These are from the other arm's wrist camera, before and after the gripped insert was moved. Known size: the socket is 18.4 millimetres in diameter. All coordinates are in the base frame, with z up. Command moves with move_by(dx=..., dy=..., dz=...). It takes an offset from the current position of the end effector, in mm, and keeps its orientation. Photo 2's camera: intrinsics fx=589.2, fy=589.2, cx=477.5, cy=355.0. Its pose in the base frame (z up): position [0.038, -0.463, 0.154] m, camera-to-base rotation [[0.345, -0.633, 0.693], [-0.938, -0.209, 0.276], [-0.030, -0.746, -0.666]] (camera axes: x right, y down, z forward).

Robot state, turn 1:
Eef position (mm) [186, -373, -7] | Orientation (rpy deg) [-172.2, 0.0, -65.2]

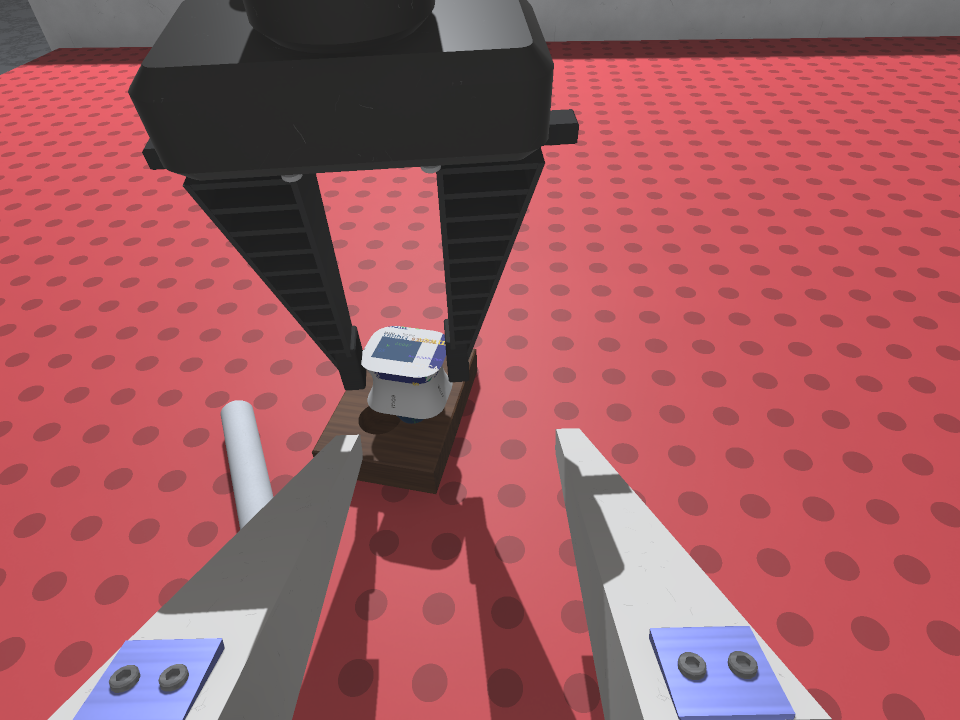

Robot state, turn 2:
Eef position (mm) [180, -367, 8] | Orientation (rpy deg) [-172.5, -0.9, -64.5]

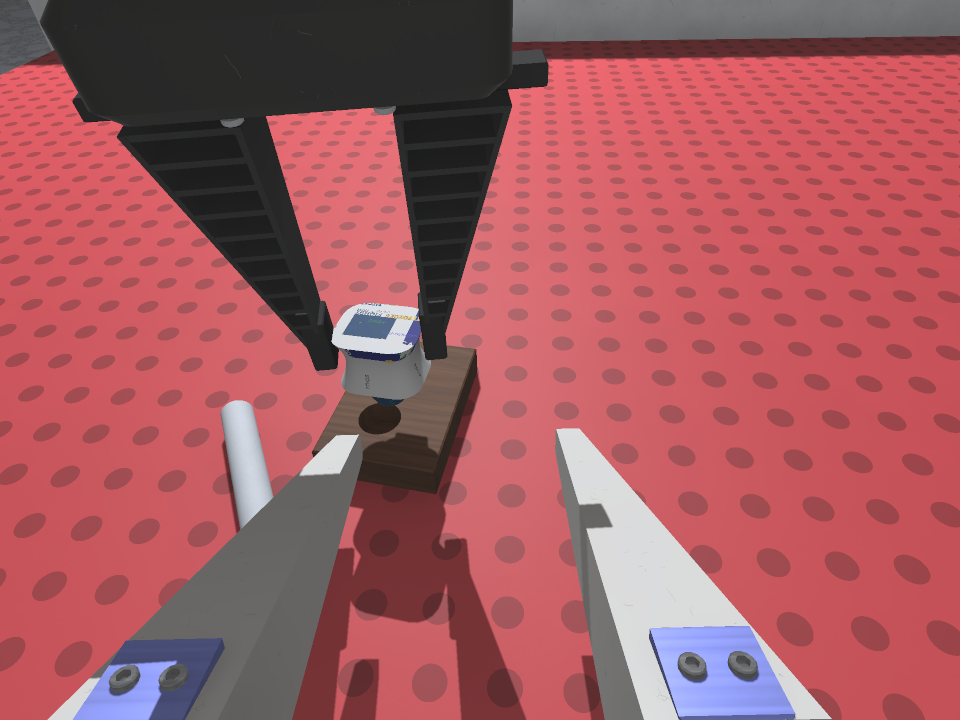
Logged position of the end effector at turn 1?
[186, -373, -7]

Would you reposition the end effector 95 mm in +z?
move_by(dx=0, dy=0, dz=95)
